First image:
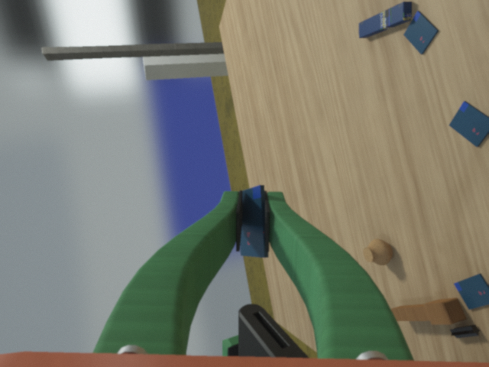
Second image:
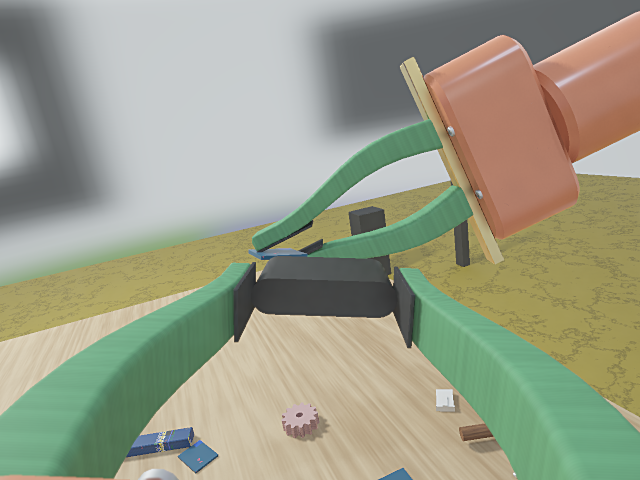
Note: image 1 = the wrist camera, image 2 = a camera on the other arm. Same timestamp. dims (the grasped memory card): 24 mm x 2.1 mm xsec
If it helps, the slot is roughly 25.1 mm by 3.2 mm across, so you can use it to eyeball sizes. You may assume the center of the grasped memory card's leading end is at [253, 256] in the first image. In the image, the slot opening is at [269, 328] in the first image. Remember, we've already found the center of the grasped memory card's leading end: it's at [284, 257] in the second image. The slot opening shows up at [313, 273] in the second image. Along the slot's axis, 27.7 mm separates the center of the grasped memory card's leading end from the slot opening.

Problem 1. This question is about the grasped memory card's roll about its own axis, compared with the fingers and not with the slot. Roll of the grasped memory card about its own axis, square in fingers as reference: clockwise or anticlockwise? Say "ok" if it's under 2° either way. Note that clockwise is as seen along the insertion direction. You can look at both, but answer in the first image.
anticlockwise
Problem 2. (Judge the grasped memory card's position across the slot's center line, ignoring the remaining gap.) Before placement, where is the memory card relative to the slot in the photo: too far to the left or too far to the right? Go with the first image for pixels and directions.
It's too far to the left.
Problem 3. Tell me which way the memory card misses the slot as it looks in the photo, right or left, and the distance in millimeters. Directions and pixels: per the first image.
Left, 7.8 millimeters
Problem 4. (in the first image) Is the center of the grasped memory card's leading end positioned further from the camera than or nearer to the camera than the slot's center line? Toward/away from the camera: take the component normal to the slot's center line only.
further
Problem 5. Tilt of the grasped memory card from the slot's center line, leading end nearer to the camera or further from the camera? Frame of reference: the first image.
nearer
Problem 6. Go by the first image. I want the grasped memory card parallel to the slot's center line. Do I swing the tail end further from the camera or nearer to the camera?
nearer
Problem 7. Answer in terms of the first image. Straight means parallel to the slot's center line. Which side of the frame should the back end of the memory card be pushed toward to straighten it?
Right
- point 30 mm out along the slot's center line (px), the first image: [271, 266]
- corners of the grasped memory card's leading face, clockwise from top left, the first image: [240, 255], [244, 255], [268, 257], [264, 257]
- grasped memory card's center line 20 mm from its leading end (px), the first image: [251, 213]
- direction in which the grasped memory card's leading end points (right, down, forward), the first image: [0.05, 0.99, -0.16]
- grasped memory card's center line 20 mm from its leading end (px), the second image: [274, 252]
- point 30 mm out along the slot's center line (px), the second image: [315, 256]
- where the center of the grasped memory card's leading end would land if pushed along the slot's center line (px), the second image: [278, 272]
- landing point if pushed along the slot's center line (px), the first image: [253, 309]
